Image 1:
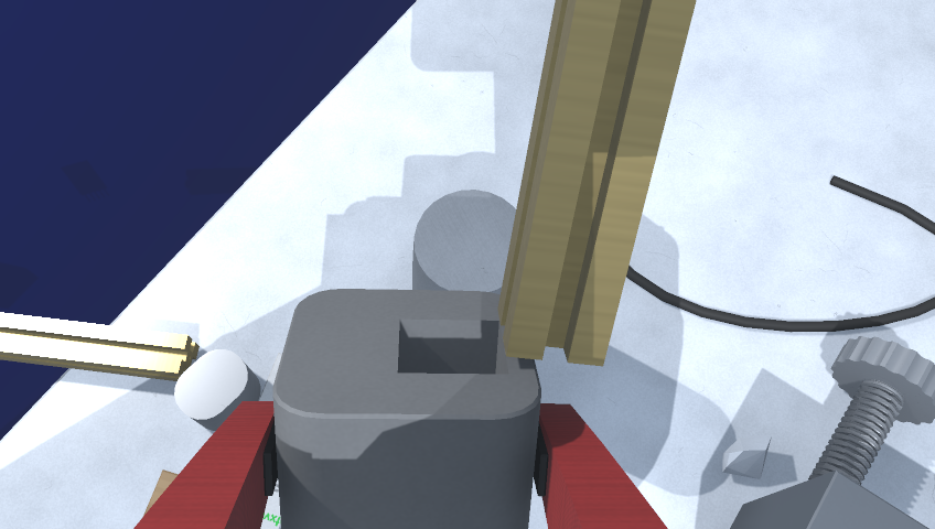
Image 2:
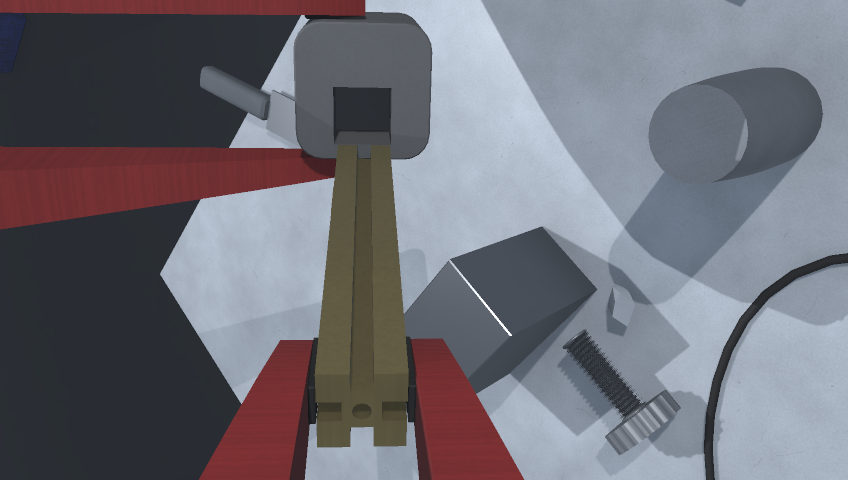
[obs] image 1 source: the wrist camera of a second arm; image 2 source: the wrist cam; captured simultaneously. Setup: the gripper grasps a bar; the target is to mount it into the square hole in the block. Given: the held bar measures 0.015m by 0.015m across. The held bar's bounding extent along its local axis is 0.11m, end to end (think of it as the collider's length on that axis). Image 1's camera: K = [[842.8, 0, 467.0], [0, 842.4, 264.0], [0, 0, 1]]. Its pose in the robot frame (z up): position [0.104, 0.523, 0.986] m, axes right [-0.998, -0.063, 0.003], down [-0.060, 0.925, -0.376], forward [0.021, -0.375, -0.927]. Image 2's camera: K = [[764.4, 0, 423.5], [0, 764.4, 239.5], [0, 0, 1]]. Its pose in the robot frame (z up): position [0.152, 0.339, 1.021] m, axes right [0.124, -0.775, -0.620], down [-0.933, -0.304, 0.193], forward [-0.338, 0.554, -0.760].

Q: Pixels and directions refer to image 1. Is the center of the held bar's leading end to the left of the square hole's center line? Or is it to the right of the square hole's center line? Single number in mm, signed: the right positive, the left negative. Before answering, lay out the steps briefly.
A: Tip at (548, 336), square hole at (451, 345)
Gap along the axis ≈ 1.6 mm
Pushed straight in, it lands at (547, 344)
Its miss has a component of 95.4 px to the right
Scale that way ≈ 6.31 px/mm
Offset = 95.4 / 6.31 = 15.1 mm
Answer: 15.1
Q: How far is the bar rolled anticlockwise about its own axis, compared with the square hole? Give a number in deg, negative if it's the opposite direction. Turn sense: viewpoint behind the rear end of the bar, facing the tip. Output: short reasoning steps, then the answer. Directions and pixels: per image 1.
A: Across its tip, its midline runs from (501, 331) to (593, 341)
Matched to the square hole, that would run from (501, 331) to (593, 341)
So it's rolled about 0°
Answer: 0
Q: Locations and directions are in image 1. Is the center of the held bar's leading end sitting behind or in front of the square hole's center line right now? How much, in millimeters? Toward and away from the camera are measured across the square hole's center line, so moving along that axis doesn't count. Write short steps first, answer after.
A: Tip at (548, 336), square hole at (451, 345)
Gap along the axis ≈ 1.6 mm
Pushed straight in, it lands at (547, 344)
Its miss has a component of 7.4 px away from the viewer
Scale that way ≈ 3.18 px/mm
Offset = 7.4 / 3.18 = 2.3 mm
Answer: behind, 2.3 mm
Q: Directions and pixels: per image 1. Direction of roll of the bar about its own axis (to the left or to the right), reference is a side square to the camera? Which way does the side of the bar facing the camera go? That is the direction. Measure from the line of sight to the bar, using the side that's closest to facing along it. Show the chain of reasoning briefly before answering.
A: Across its tip, its midline runs from (501, 331) to (593, 341)
Square to the camera, that would run from (502, 326) to (594, 346)
So it's rolled about 14° to the right
Answer: right
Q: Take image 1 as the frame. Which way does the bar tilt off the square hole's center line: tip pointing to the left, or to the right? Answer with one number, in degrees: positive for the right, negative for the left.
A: -6
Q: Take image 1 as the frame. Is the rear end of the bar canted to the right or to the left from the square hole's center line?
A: right
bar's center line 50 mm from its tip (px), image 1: (618, 15)
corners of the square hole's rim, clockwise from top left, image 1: (399, 319), (499, 320), (508, 374), (397, 373)
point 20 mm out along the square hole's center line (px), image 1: (456, 228)
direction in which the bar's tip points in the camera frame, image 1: [-0.15, 0.90, 0.42]
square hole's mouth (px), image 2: (362, 116)
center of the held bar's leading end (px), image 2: (364, 169)
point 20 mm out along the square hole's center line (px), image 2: (362, 131)
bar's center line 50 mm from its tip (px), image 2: (363, 246)
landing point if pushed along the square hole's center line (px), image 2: (363, 167)
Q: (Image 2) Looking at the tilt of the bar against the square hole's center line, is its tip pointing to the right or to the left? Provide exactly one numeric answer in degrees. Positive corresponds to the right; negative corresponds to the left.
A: 0
